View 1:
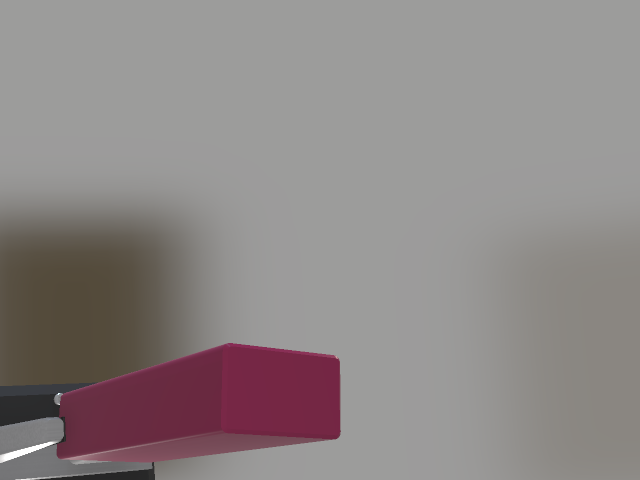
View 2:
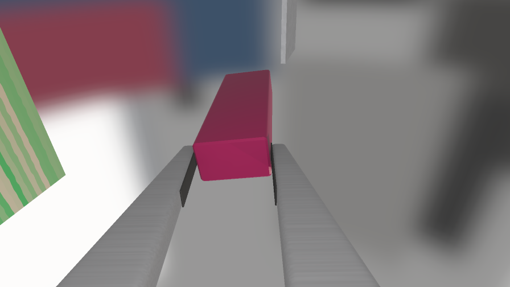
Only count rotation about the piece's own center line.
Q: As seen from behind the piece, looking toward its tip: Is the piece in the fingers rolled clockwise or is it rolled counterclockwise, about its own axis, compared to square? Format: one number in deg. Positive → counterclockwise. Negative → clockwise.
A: 6

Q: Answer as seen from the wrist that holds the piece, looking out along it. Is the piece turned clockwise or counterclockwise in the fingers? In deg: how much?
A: 6 degrees counterclockwise

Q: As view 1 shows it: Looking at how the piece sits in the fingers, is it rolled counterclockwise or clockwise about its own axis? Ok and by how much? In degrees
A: 6 degrees clockwise

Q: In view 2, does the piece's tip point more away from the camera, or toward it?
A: away
